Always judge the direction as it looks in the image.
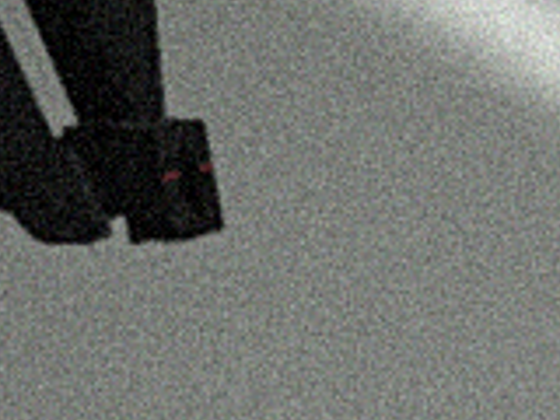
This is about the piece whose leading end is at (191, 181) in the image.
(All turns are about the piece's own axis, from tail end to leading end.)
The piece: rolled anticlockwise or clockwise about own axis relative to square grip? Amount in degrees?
11° clockwise
